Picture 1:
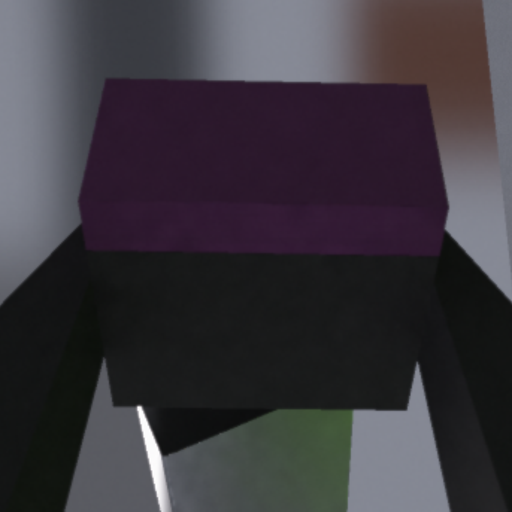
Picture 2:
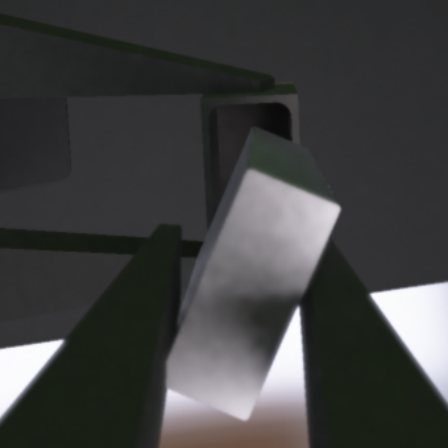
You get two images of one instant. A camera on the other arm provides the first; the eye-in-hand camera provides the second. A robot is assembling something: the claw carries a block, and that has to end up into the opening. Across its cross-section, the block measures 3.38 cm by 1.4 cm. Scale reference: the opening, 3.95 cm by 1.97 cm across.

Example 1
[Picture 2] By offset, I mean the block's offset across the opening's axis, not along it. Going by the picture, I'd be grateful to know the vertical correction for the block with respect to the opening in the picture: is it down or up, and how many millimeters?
Up, 2.6 mm
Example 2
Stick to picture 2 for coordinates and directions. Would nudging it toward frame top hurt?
No
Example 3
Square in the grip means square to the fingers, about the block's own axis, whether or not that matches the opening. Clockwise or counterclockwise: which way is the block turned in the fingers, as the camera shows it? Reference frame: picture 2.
clockwise
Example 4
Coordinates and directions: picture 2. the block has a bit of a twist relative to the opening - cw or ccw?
cw
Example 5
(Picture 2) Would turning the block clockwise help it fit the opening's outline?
No.
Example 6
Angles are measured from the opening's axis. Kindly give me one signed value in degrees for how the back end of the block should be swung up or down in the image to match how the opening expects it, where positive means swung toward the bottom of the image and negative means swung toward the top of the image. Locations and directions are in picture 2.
+3°
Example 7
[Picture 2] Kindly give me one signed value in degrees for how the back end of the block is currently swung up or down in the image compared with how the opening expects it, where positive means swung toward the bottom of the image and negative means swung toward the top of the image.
-3°
